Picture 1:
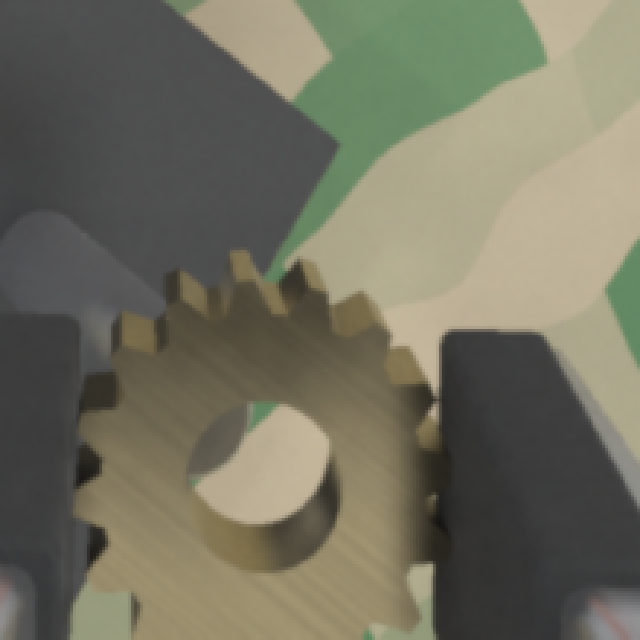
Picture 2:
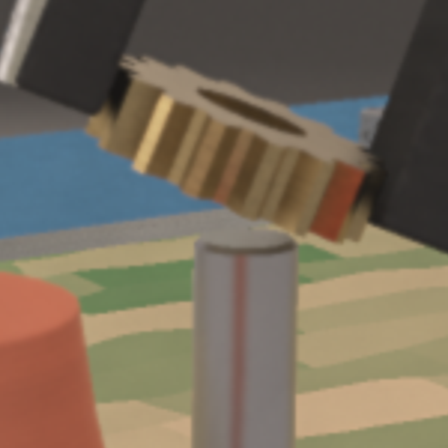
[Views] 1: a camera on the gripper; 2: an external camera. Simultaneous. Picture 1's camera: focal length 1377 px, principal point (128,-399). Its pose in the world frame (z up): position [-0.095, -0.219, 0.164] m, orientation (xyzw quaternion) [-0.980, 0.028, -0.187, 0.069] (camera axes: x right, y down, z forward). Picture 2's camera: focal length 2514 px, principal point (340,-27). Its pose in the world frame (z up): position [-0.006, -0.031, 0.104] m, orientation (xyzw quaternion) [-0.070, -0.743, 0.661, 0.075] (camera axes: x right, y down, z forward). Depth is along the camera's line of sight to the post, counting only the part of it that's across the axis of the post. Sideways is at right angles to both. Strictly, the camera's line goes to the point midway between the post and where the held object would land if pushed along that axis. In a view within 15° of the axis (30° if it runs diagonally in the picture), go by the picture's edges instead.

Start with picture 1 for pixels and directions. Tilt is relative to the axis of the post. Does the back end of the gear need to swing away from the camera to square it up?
Yes
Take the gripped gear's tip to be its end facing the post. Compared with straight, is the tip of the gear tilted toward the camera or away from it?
The tip is tilted 16.0° away from the camera.
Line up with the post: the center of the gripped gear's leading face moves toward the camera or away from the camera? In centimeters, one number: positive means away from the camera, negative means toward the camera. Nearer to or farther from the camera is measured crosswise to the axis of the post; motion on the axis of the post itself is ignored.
-0.20
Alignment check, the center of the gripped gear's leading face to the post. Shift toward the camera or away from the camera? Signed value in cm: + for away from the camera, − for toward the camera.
-0.20
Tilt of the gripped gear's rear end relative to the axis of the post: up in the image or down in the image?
Down
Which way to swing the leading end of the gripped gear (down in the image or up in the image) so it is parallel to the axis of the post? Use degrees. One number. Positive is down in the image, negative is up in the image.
14.4
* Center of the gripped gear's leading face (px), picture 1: (254,443)
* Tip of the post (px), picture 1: (200,415)
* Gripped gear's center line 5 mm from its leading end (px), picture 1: (260,471)
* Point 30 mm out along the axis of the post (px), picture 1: (391,601)
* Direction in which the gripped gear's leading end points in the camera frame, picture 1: [0.00, 0.16, 0.99]
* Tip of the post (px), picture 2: (246,237)
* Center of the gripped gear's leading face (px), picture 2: (223,182)
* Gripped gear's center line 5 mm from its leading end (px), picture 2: (242,135)
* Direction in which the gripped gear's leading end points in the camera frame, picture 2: [-0.38, 0.92, 0.07]
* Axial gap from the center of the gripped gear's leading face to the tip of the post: 0.55 cm
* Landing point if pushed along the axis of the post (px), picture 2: (222,237)
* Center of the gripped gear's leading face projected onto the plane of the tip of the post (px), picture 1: (225,416)
